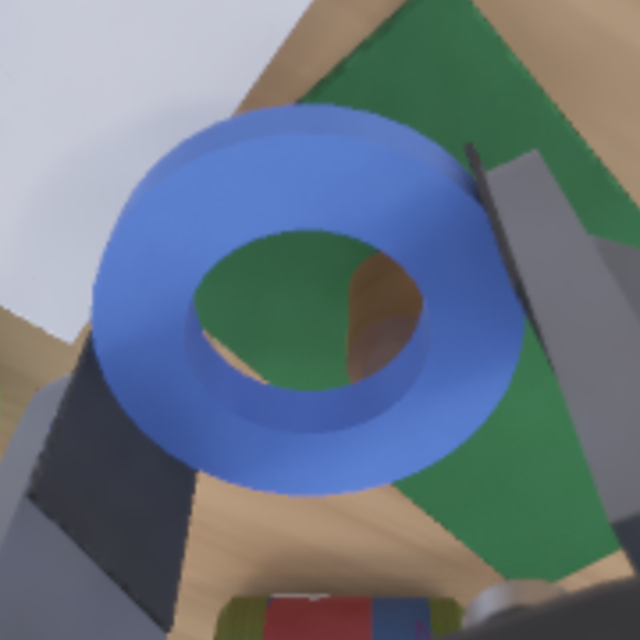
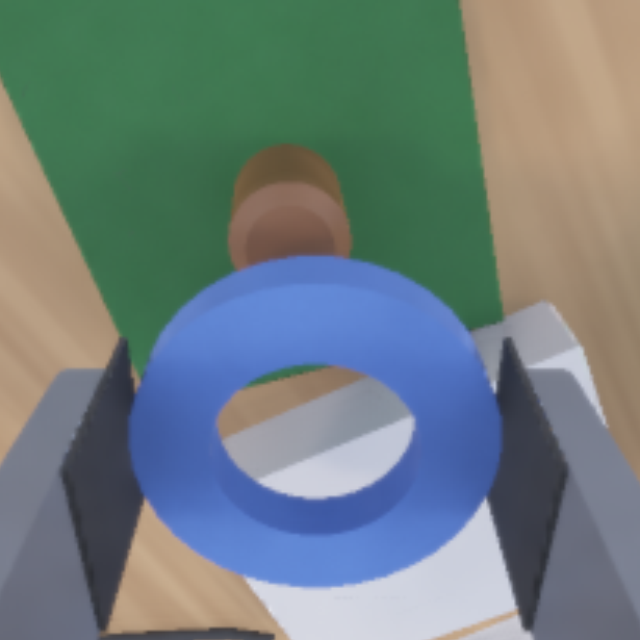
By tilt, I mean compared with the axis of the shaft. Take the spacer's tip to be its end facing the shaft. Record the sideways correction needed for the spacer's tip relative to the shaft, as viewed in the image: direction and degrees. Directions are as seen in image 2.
Left, 3°

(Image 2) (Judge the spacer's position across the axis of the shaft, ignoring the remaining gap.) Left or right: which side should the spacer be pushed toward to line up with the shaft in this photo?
left

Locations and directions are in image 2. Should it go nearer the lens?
Yes

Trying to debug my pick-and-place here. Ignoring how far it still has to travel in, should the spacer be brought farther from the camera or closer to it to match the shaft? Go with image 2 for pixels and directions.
Closer
